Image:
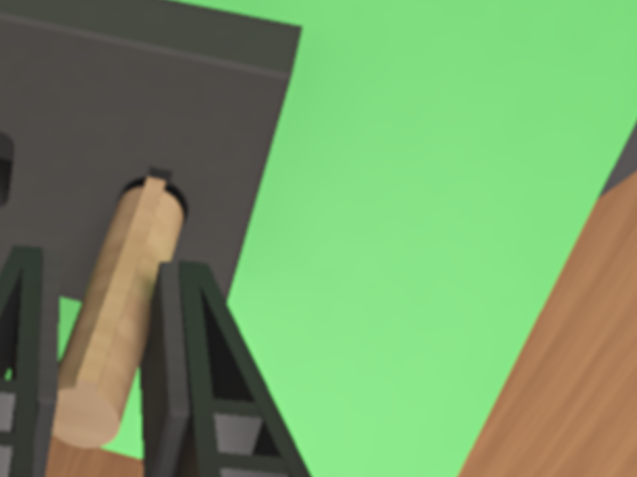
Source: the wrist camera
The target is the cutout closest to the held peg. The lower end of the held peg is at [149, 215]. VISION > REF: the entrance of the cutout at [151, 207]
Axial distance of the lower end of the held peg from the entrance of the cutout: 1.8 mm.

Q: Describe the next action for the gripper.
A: It's lined up and straight, so slide it straight in.

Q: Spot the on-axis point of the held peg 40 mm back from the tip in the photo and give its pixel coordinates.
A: [82, 412]

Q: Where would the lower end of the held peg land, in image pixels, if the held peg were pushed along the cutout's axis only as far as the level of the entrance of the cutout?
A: [151, 207]

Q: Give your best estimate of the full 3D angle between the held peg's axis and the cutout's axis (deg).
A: 0 degrees
